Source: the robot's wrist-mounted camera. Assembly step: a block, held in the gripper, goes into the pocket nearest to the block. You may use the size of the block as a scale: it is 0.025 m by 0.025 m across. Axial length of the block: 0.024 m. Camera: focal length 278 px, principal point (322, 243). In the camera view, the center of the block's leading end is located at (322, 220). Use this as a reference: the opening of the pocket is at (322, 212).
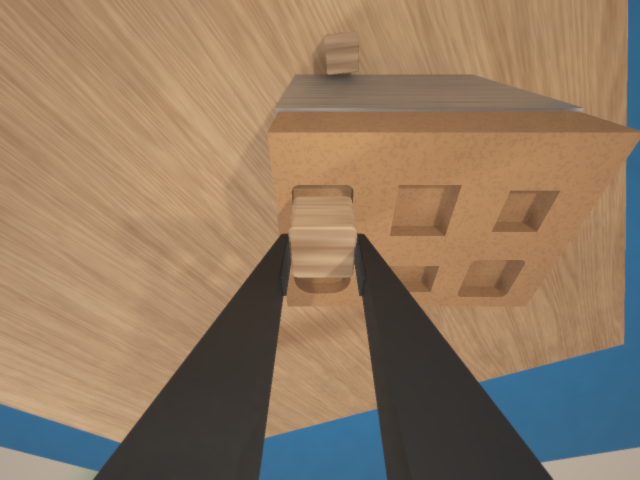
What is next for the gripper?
It's lined up and straight, so slide it straight in.

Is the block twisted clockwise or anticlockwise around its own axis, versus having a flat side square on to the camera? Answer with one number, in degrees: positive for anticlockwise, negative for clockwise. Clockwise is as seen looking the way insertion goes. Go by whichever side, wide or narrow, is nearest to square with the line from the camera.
0

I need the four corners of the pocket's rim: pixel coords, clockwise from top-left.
(291, 185), (354, 185), (350, 236), (294, 236)

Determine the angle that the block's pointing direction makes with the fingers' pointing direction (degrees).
2

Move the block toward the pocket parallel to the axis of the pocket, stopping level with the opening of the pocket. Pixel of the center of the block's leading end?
(322, 213)

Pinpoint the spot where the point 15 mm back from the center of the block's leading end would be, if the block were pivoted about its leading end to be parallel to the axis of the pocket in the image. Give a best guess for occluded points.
(322, 240)

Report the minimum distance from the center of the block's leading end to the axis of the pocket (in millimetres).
1
